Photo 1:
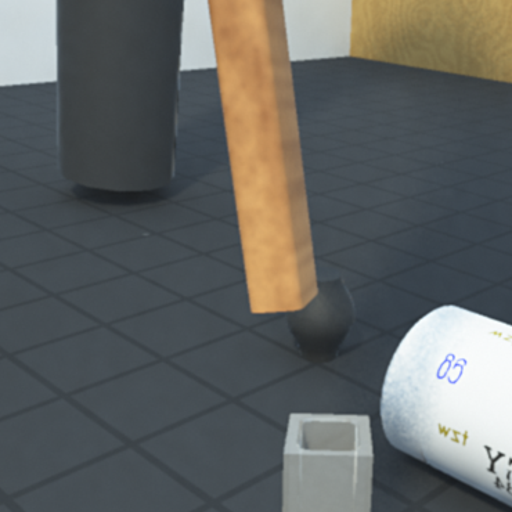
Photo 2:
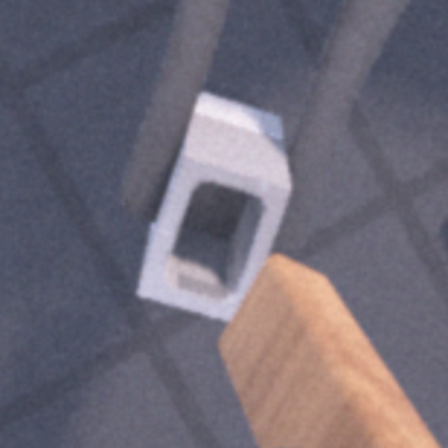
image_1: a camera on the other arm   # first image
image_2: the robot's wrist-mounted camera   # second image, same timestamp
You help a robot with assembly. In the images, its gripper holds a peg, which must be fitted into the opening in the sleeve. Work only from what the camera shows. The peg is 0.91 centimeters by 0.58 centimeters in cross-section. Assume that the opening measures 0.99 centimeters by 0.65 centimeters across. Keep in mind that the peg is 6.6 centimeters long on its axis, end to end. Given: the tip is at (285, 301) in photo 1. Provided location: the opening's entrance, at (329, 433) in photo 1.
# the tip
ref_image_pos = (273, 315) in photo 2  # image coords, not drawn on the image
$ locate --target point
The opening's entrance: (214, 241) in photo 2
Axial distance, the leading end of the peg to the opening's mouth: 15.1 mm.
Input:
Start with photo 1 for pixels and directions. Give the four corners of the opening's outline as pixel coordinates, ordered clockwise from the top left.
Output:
(302, 418), (356, 419), (358, 450), (298, 448)
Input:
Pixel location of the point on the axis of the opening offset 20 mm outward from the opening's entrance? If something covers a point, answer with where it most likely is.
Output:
(334, 261)
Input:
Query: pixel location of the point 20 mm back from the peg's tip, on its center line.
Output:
(261, 118)
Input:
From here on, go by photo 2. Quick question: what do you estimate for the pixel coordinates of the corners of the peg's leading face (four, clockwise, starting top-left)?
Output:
(271, 250), (333, 281), (276, 380), (212, 350)
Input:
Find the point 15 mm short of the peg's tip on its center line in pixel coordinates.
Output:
(308, 380)
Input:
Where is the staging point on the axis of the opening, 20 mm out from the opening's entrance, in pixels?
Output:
(211, 304)
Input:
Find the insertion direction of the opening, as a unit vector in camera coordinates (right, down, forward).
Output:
[-0.16, -0.13, 0.98]
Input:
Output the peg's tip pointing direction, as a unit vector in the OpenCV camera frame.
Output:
[-0.30, -0.17, 0.94]
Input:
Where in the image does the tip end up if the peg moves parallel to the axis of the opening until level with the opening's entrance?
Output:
(270, 267)
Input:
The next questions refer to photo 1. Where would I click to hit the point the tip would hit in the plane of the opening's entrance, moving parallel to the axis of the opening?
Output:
(283, 429)
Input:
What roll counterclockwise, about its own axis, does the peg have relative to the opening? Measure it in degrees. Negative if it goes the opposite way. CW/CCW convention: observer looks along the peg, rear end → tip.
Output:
-11
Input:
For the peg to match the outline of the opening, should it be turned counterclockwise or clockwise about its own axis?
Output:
counterclockwise
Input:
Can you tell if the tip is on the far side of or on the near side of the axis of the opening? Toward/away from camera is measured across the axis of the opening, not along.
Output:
far side
